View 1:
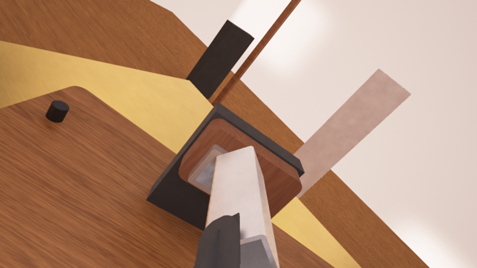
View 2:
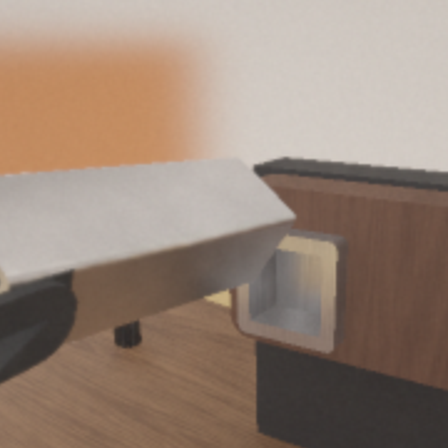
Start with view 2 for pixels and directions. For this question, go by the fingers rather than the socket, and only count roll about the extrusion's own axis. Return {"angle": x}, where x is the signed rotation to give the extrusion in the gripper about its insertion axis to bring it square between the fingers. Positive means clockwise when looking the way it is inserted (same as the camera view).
{"angle": -14}
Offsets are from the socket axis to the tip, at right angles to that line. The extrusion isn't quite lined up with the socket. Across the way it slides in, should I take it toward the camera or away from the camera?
away
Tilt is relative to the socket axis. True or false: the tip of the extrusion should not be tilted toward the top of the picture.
False
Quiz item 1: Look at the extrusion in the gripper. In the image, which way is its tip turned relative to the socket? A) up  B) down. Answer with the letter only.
B
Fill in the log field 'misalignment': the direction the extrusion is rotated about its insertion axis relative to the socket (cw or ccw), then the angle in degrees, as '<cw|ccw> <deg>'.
cw 34
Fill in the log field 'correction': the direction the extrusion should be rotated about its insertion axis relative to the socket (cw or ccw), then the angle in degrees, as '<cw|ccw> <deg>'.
ccw 34
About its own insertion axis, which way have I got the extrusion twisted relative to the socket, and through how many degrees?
Clockwise, through 34 degrees.
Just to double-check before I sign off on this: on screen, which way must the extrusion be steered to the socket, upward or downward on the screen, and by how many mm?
Downward, 27.7 mm
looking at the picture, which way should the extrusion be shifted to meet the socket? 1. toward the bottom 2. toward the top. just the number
1
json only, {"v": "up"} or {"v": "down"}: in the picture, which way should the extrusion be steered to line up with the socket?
{"v": "down"}
